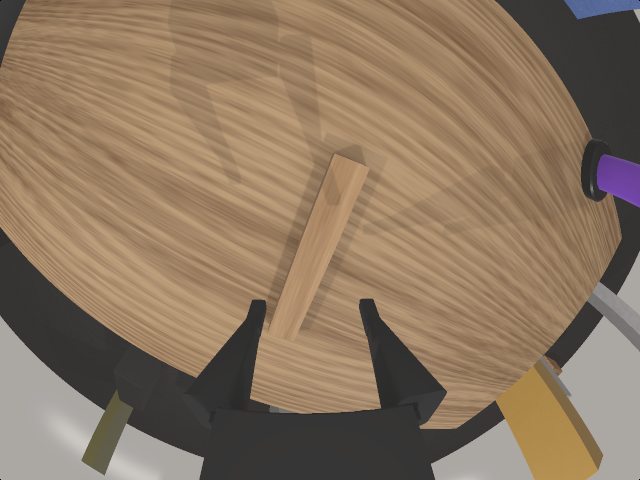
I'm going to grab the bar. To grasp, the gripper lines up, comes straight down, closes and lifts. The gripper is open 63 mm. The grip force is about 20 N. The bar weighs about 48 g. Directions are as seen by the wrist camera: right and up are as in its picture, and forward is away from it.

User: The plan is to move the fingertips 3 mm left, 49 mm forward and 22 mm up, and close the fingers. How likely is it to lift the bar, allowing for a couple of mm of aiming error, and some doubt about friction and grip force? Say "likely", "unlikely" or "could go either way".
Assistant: could go either way

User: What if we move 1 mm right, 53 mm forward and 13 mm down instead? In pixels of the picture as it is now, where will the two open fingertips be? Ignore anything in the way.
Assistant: (280, 303) and (350, 302)

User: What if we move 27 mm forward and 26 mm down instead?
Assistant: (274, 327) and (353, 326)

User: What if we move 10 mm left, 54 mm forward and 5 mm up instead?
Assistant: (267, 283) and (338, 283)

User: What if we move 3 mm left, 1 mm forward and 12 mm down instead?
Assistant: (263, 320) and (354, 319)
